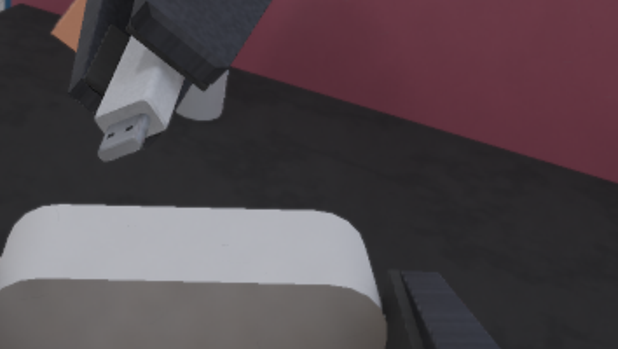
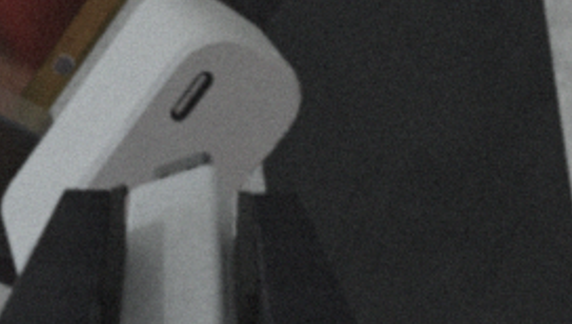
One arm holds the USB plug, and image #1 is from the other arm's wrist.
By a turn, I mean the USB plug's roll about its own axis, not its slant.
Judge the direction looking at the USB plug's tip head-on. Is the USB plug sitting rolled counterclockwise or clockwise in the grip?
Clockwise
